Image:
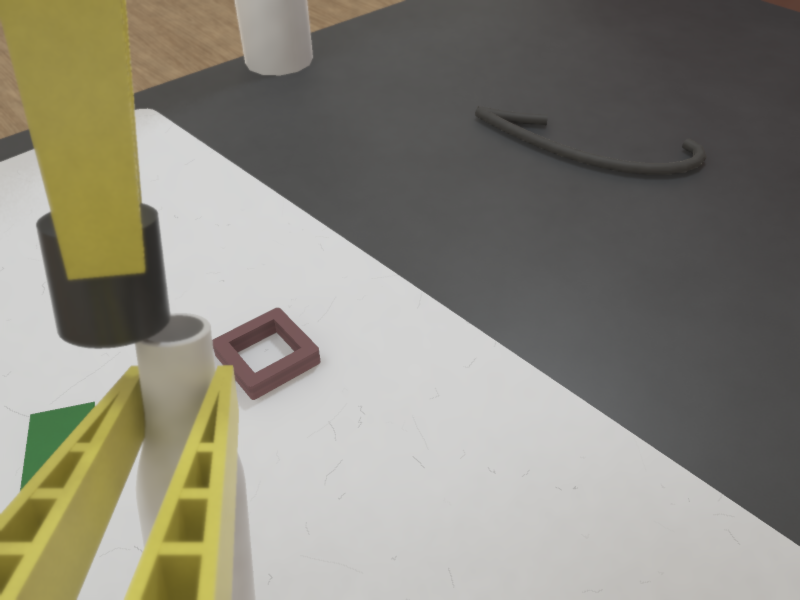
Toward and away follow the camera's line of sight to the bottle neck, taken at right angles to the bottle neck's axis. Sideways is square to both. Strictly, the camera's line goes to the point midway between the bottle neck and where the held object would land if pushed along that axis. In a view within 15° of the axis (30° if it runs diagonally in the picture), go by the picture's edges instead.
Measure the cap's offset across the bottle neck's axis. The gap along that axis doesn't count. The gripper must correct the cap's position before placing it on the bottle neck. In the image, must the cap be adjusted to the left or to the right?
To the right

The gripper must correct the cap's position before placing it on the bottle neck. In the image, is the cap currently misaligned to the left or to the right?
To the left

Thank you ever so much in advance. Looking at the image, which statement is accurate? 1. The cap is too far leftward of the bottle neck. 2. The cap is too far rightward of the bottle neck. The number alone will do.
1

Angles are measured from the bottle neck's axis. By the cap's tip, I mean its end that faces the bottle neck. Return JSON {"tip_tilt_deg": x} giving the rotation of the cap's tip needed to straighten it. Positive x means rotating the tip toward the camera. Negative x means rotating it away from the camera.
{"tip_tilt_deg": 2}

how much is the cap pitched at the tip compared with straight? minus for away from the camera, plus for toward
-2°

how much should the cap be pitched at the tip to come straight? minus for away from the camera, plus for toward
+2°
